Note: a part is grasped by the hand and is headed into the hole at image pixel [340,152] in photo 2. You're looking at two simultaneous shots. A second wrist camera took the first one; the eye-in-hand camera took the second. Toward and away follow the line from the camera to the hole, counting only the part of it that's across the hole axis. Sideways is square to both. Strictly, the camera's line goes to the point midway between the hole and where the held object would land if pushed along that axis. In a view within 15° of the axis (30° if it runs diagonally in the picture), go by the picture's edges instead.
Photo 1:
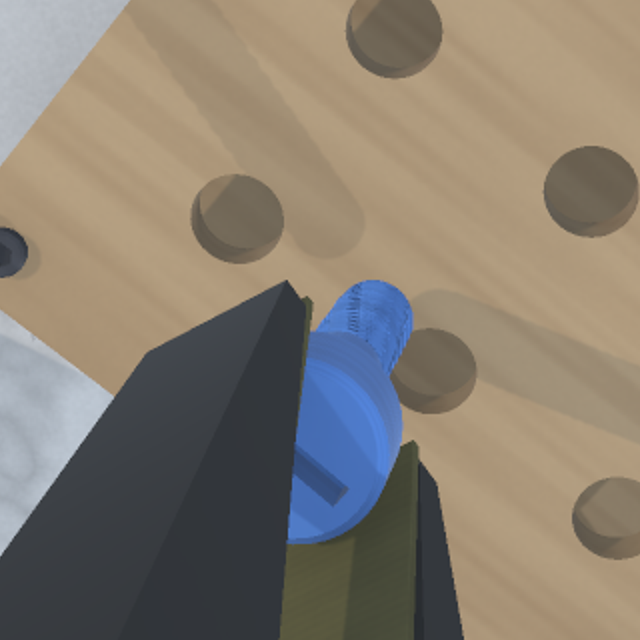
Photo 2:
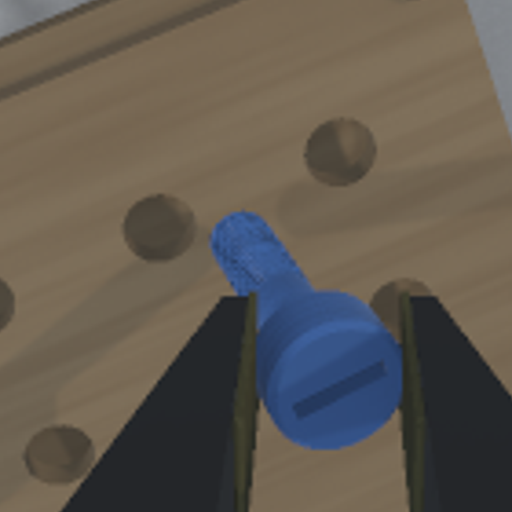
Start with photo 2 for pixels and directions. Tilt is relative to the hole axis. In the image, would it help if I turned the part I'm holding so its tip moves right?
Yes
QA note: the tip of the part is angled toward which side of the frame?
Left
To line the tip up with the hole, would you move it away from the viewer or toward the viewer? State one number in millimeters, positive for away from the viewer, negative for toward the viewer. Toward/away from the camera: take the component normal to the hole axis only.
-2.3
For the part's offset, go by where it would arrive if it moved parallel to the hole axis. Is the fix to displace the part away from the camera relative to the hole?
No
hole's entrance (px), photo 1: x=237, y=219
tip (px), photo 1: x=374, y=317
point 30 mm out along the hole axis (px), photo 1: x=175, y=327
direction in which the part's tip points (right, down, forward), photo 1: [0.12, -0.17, 0.98]
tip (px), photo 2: x=239, y=238
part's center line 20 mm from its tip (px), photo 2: x=285, y=306
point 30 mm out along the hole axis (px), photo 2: x=396, y=248
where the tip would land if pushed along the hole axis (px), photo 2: x=233, y=220
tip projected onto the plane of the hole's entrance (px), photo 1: x=380, y=296
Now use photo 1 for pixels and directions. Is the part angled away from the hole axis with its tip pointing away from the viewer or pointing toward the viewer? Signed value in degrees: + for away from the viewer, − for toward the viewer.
4
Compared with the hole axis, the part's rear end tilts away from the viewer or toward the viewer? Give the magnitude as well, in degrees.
toward, 4 degrees
